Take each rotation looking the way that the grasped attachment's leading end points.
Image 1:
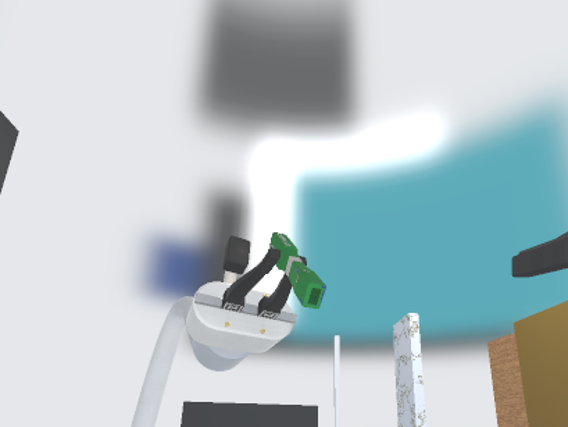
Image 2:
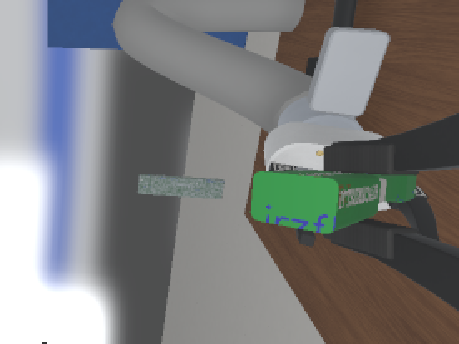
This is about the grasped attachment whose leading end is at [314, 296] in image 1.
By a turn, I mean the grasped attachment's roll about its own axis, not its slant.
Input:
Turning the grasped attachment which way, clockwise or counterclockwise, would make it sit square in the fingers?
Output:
counterclockwise
